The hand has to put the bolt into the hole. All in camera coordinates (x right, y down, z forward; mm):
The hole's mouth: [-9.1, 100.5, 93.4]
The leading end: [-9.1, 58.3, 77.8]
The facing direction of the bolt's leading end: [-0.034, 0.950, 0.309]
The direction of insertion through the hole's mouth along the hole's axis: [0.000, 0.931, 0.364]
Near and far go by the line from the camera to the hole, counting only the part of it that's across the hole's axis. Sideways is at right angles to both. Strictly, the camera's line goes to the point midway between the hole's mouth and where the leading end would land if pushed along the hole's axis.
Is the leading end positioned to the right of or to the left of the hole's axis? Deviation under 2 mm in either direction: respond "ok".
ok

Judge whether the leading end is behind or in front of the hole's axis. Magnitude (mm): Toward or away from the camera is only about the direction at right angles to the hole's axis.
behind, 1 mm

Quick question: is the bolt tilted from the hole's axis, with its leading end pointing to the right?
no

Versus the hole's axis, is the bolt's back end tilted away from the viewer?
yes
